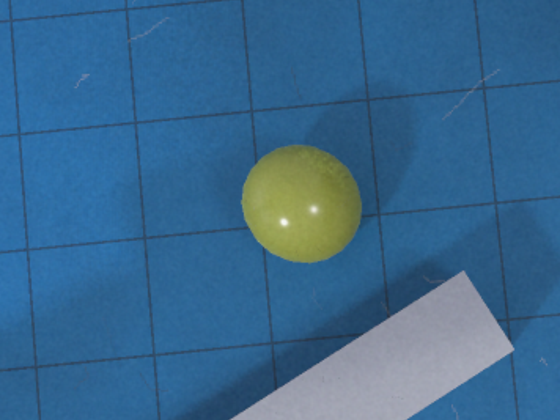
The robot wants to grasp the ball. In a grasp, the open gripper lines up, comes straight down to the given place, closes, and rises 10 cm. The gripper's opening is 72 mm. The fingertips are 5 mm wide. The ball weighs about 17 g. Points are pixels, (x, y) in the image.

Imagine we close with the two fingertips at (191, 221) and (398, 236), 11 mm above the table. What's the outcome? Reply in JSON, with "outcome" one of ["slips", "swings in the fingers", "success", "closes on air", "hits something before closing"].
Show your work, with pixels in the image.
Way in: clear.
The fingers overlap it by 27 mm from their tips.
Width at the pads: 36 mm
Once gripped, the pads press on it about 10° from head-on.
Weight: about 17 g
Center of mass: (303, 205), 7 mm horizontally from the middle of where it's gripped
The pads can hold that.
Answer: {"outcome": "success"}
